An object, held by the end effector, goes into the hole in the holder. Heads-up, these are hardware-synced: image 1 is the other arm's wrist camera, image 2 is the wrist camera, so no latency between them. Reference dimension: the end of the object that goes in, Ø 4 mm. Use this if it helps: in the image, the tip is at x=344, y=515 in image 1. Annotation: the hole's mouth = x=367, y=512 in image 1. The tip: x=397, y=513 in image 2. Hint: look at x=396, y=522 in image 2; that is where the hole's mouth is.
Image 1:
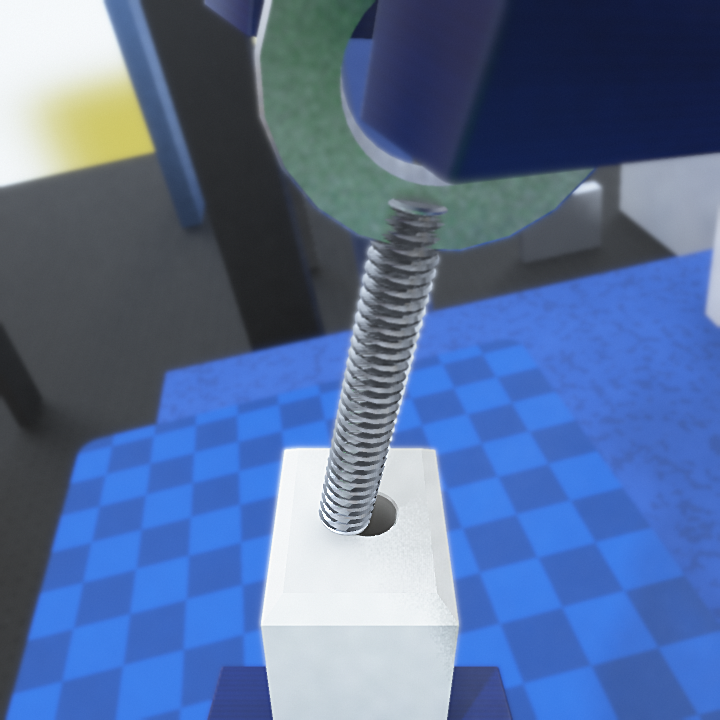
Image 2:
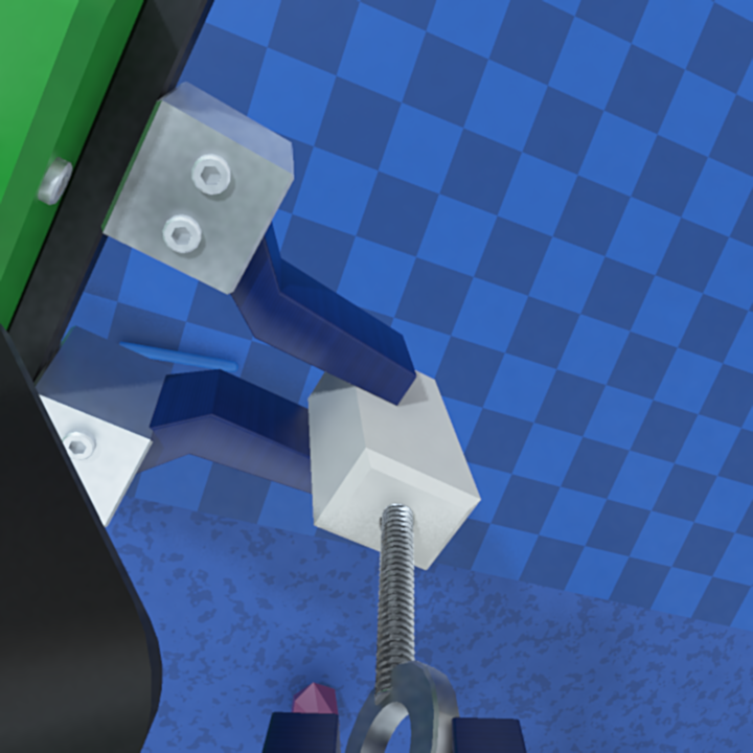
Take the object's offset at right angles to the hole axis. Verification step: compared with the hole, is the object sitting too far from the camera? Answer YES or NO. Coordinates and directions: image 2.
NO

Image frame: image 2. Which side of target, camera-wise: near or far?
Near.

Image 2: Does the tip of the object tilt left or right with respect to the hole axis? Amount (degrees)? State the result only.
9° right

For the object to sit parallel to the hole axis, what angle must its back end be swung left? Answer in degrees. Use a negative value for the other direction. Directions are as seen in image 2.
-9

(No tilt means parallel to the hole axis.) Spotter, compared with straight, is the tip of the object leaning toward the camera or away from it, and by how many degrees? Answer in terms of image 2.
Toward the camera, 4°

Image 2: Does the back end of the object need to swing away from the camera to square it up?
No
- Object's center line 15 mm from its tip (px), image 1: x=380, y=356
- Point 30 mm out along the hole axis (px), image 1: x=371, y=99
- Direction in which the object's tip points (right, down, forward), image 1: [-0.16, 0.78, 0.61]
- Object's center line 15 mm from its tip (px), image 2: x=396, y=611
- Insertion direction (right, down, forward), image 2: [-0.11, -0.45, 0.89]
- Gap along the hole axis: 0.8 mm
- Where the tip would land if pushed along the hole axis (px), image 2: x=396, y=509
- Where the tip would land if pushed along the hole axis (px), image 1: x=344, y=523

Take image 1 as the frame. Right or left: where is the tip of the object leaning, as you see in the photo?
left

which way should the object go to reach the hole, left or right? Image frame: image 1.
right
